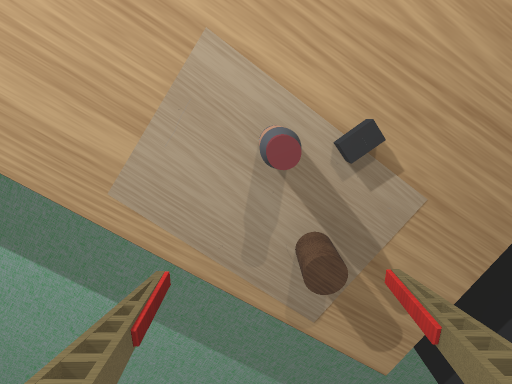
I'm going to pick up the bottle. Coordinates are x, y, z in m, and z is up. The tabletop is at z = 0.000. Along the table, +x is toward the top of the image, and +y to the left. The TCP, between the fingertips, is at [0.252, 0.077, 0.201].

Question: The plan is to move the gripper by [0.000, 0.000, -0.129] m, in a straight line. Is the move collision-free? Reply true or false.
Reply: true

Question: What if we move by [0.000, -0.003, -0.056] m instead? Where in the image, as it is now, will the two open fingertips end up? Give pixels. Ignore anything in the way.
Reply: [198, 232] and [352, 230]
